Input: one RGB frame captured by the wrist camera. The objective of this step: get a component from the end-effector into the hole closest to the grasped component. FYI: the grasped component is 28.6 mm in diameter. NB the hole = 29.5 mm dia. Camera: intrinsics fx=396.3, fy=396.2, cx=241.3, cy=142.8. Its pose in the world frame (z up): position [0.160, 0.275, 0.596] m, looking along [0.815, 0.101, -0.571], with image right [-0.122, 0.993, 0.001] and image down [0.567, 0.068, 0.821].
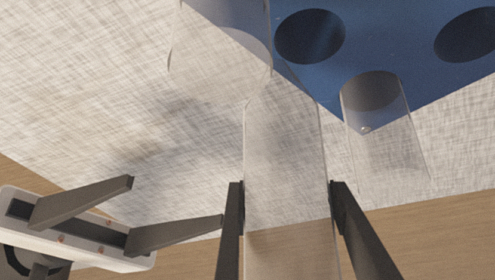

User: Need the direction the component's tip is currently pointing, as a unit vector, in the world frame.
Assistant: [-0.02, 0.00, -1.00]
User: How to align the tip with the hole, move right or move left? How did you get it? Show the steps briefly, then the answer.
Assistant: Tip at (277, 64), hole at (309, 38)
Gap along the axis ≈ 8.3 mm
Pushed straight in, it lands at (276, 50)
Its miss has a component of 34.3 px left
Scale that way ≈ 2.41 px/mm
Offset = 34.3 / 2.41 = 14.2 mm
So: right
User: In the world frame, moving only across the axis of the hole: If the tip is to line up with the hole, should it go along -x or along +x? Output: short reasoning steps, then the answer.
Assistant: Move right ≈ 14.2 mm, along [-0.30, 0.95, 0.00]
Move to the far side ≈ -4.1 mm, along [0.95, 0.30, 0.00]
x: 14.2 × -0.3 + -4.1 × 0.95 = -8.2 mm
So: -x
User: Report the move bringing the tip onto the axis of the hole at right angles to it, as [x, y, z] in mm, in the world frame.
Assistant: [-8.3, 12.3, 0.0]
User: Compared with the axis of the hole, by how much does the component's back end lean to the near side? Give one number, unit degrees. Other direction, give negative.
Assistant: -1
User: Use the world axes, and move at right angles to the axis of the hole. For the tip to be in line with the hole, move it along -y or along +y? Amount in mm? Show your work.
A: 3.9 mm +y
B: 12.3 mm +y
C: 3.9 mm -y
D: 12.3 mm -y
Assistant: Move right ≈ 14.2 mm, along [-0.30, 0.95, 0.00]
Move to the far side ≈ -4.1 mm, along [0.95, 0.30, 0.00]
y: 14.2 × 0.95 + -4.1 × 0.3 = 12.3 mm
So: B
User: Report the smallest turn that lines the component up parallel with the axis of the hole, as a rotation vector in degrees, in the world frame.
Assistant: [0, -1, 0]
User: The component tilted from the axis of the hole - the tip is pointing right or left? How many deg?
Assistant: 0 deg
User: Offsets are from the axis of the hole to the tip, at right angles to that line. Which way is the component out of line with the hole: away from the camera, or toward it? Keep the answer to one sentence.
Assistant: It is out of line away from the camera.
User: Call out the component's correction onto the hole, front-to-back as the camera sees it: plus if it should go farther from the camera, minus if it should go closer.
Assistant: -4.1 mm
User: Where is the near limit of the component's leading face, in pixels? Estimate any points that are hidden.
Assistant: (276, 58)
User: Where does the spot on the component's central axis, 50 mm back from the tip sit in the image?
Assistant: (284, 169)
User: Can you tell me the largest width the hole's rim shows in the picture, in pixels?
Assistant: 73 px
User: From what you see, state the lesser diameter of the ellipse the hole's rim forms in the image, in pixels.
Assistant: 55 px
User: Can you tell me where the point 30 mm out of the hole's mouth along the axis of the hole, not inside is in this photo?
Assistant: (317, 92)
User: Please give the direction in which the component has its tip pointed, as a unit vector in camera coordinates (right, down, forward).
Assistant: [0.00, -0.83, 0.56]
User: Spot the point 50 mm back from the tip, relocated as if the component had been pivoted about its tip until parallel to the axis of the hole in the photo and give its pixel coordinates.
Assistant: (284, 167)
